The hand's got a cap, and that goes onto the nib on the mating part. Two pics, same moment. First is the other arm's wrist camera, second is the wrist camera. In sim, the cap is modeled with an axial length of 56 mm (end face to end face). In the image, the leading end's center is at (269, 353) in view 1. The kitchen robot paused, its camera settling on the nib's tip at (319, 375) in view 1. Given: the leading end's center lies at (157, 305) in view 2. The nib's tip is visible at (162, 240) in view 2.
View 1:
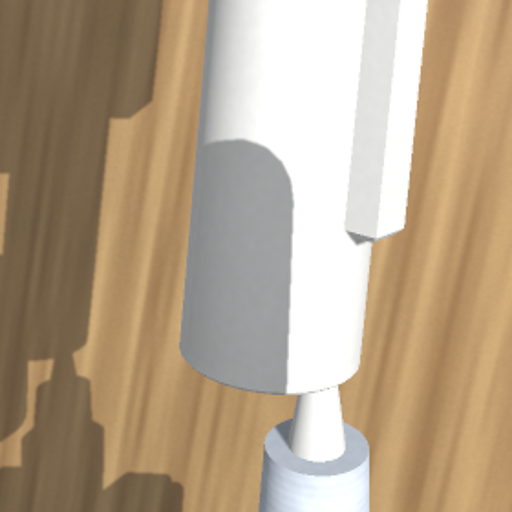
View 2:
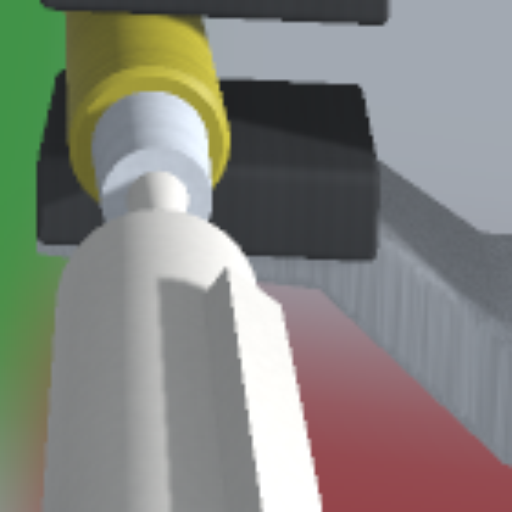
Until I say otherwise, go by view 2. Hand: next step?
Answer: Tilt the cap's tail end 4° farther from the camera, pivoting on its leading end. Move the cap 1 mm right and 4 mm closer to the camera. Then guide it straight on.
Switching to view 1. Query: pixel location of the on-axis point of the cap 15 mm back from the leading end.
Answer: (287, 163)
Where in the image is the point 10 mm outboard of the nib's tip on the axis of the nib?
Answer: (324, 250)
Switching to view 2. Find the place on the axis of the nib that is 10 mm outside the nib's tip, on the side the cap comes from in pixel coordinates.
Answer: (173, 322)
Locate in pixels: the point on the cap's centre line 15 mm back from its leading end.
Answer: (164, 430)
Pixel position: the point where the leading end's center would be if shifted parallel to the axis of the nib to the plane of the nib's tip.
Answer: (156, 293)
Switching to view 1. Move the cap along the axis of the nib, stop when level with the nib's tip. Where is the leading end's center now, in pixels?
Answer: (268, 372)
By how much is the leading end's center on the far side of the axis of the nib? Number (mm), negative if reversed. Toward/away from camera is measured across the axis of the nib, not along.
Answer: 0
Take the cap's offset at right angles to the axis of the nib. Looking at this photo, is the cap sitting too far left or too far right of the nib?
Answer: It's sitting too far left.
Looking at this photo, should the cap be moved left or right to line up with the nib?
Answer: It should be moved right.
